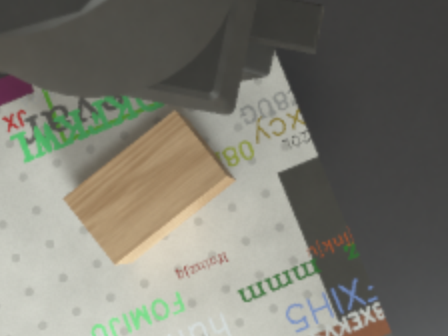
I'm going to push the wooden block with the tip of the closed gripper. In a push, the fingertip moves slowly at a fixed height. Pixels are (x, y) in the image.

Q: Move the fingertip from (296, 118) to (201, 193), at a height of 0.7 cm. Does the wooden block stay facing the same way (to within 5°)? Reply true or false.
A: false
